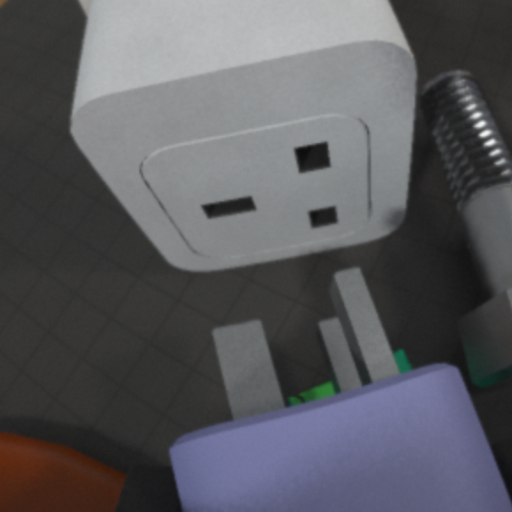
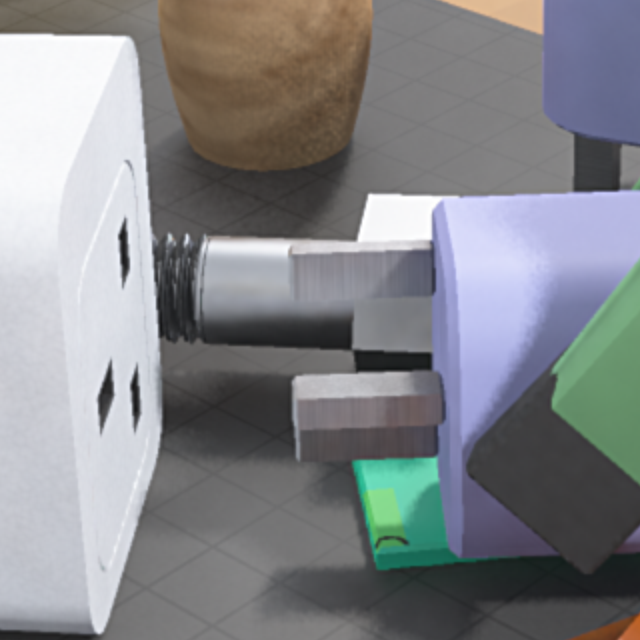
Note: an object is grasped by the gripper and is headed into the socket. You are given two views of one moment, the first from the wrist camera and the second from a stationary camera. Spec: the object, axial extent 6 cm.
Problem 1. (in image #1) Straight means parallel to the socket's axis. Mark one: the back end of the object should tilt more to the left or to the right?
left

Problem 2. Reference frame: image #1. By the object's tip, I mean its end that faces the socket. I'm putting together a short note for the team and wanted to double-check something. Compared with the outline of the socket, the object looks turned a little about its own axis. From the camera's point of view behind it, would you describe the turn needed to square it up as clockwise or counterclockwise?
Counterclockwise

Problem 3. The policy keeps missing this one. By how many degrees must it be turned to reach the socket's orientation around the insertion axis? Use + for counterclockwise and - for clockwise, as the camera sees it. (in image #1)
11.0°

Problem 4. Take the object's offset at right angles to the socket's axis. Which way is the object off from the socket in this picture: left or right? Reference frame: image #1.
left

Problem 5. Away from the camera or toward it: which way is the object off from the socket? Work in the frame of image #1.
away

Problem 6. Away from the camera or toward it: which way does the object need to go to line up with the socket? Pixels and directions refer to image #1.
toward

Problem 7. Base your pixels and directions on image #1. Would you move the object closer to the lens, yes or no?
Yes
